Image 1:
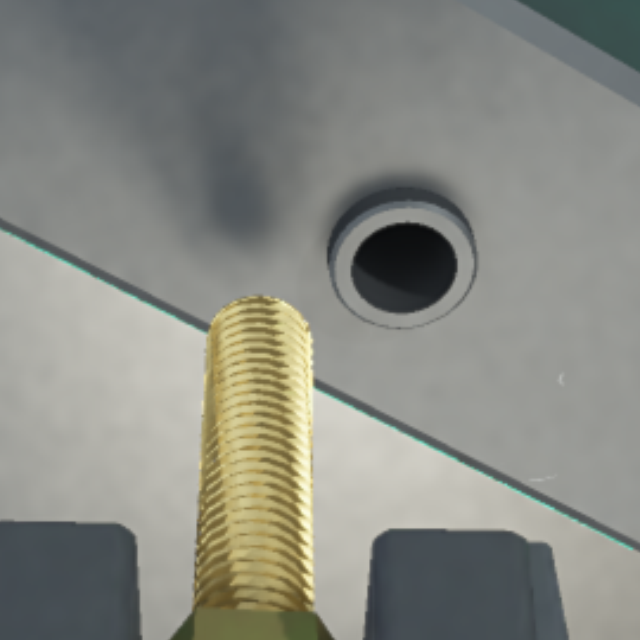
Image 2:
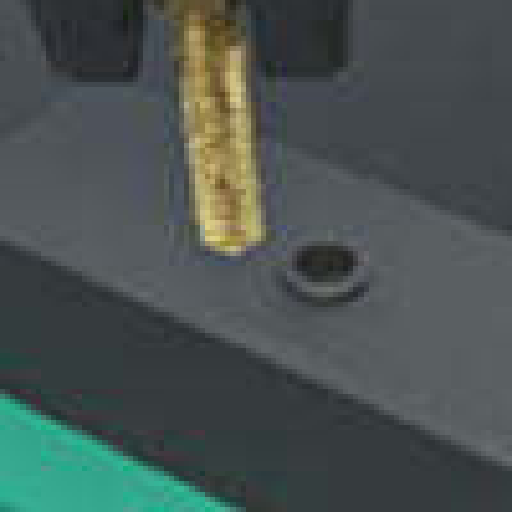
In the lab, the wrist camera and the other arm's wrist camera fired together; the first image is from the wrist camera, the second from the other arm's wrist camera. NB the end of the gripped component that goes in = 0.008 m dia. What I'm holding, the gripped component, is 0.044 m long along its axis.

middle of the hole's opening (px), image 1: (404, 268)
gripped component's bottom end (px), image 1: (258, 336)
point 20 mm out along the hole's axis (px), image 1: (433, 416)
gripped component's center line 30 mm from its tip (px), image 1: (253, 604)
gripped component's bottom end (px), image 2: (231, 231)
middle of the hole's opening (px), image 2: (324, 262)
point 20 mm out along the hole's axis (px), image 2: (322, 135)
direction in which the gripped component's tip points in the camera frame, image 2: [0.10, 0.69, 0.71]
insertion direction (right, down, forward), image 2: [0.04, 0.72, 0.70]
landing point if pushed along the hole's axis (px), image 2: (233, 270)
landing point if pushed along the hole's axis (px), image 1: (255, 292)
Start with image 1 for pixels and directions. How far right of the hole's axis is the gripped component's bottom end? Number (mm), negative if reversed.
-12
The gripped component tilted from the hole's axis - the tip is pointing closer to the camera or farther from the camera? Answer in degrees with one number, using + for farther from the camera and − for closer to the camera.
-1.4
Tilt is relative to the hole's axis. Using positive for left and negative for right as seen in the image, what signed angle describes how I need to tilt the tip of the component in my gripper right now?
3.2°
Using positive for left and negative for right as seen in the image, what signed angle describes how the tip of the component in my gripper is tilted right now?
-3.2°
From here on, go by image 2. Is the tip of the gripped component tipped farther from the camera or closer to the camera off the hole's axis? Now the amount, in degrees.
farther, 1.6°
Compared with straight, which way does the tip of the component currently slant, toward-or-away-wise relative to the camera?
Away from the camera
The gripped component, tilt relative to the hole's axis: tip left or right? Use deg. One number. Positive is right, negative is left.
3.2
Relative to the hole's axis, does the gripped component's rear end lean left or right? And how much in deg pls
left, 3.2°
